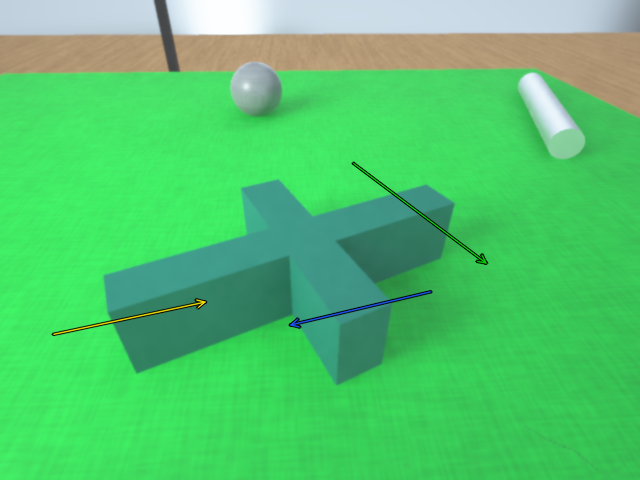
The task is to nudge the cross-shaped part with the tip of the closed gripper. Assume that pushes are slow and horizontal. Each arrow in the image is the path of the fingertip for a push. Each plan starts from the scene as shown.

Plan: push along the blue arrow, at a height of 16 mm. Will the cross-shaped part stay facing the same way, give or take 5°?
No.

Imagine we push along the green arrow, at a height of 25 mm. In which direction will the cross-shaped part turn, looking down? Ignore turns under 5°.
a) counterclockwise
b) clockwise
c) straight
b

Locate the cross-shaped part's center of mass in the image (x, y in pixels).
[302, 265]
